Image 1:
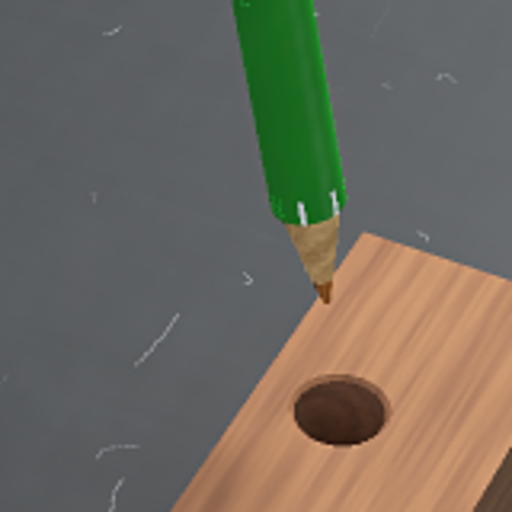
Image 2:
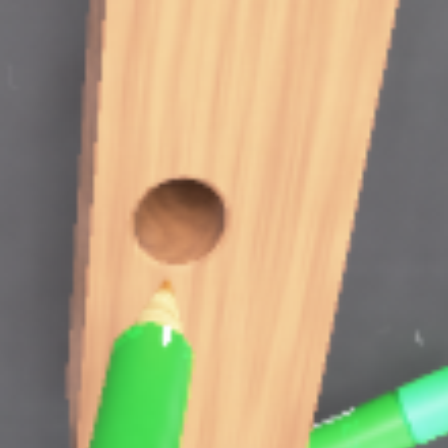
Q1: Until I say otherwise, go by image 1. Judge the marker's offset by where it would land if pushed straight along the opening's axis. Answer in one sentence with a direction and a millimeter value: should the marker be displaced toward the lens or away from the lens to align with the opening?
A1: It should be displaced 3.1 mm toward the lens.

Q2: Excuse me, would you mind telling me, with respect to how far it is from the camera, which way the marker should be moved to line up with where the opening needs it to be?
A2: Nearer the camera

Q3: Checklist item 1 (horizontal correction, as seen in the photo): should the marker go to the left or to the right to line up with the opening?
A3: Right

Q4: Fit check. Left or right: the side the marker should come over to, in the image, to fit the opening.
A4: Right

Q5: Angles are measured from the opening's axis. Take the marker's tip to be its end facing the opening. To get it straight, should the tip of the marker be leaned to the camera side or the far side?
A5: Lean it 3° to the far side.

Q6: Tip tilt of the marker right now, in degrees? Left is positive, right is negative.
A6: -11°

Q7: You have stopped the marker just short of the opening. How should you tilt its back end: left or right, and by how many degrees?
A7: Right, 11°
